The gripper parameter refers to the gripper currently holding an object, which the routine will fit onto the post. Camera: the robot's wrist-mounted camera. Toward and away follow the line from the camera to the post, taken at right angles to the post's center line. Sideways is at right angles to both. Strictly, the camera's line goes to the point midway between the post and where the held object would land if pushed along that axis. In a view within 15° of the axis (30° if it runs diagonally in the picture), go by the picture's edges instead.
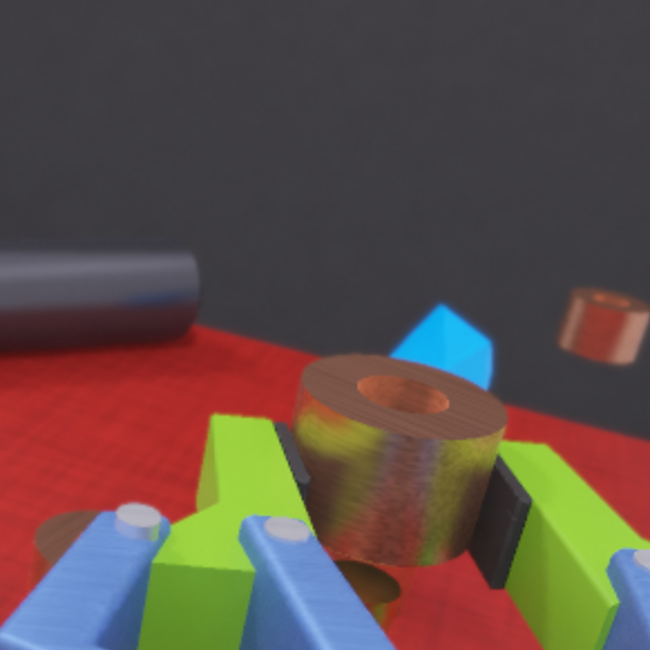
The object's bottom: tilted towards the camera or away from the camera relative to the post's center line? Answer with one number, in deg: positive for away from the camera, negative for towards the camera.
2
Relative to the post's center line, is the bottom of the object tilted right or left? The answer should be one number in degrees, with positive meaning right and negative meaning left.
1
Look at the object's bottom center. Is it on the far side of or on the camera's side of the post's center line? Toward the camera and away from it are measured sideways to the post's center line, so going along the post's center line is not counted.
far side
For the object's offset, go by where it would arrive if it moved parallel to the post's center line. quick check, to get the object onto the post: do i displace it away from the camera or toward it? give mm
toward the camera, 2.0 mm
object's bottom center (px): (371, 516)
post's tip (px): (360, 581)
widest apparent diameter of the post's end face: 84 px
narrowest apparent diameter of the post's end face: 38 px
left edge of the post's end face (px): (320, 569)
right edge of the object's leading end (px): (469, 541)
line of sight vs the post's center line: 62 deg
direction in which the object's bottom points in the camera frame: [-0.10, 0.89, 0.44]
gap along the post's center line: 8.5 mm
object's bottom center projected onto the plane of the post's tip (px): (355, 572)
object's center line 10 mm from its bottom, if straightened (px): (390, 446)
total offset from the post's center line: 2.2 mm
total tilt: 2 deg
